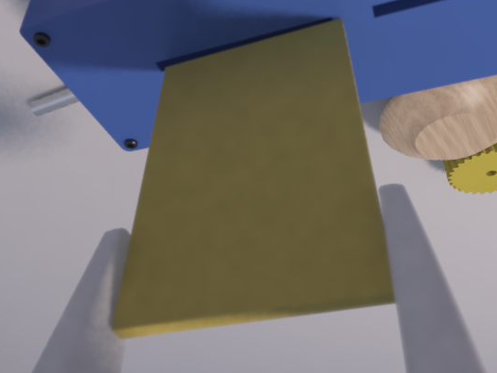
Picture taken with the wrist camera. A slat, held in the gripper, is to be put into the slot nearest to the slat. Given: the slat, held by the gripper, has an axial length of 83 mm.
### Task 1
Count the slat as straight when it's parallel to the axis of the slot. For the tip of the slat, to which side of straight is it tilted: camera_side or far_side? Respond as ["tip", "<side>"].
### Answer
["tip", "far_side"]
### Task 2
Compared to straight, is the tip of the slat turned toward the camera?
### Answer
No
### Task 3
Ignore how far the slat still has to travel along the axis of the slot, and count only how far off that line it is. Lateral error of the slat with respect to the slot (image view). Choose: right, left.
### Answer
Right
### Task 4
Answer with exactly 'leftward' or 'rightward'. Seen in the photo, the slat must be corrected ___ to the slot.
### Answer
leftward
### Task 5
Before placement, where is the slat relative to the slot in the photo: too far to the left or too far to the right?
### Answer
It's too far to the right.
